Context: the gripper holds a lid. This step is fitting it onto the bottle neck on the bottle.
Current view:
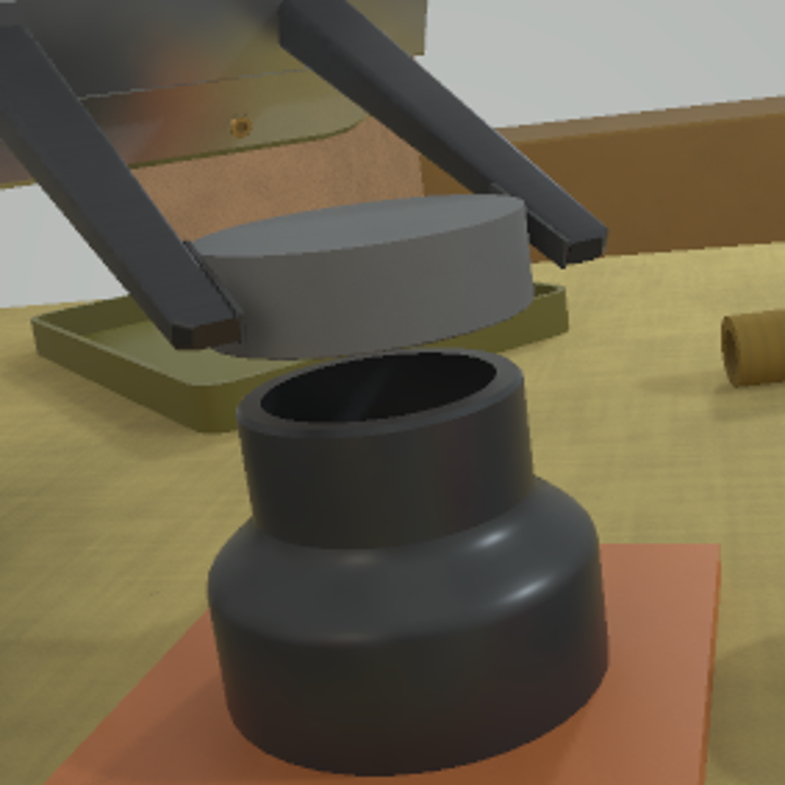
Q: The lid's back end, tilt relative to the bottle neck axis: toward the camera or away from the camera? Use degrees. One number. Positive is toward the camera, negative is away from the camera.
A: 0
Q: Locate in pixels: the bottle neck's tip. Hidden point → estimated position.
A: (378, 384)
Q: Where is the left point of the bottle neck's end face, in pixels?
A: (240, 404)
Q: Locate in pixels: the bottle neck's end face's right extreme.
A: (515, 365)
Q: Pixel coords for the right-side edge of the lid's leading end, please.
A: (531, 292)
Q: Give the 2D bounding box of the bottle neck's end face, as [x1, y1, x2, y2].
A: [240, 347, 516, 430]
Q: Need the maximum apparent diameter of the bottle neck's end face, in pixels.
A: 278 px
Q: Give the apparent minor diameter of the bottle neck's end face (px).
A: 73 px
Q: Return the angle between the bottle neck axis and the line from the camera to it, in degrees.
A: 75°
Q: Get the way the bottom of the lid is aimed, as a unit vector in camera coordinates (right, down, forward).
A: [0.12, 0.96, 0.23]
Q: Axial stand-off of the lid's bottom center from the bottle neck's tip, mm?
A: 9.9 mm
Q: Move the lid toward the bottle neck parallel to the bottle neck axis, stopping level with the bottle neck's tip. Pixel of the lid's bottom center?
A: (379, 384)
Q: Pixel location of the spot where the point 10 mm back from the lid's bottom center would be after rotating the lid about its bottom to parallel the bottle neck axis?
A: (359, 243)
